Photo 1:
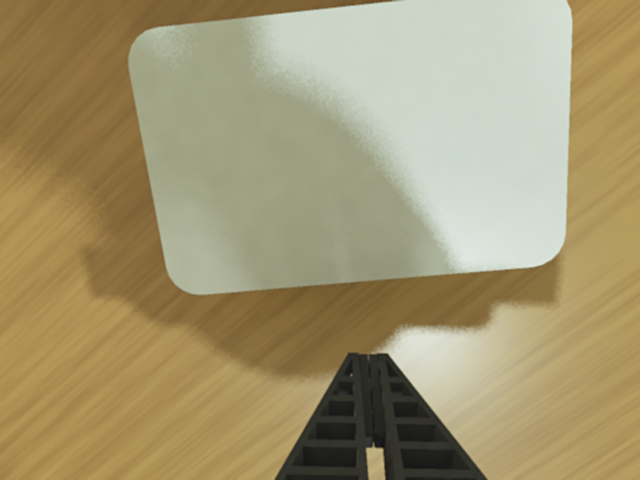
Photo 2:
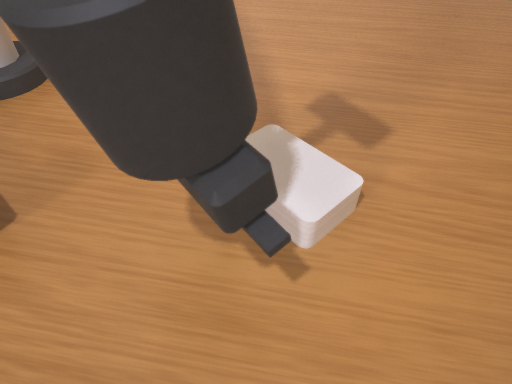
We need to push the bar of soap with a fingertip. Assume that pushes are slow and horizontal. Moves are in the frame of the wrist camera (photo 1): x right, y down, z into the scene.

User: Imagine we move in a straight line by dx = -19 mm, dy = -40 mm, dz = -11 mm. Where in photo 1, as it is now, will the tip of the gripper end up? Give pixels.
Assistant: (291, 198)

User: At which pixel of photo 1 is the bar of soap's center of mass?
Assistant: (352, 147)

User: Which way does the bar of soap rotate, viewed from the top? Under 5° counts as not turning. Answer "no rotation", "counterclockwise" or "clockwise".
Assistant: clockwise
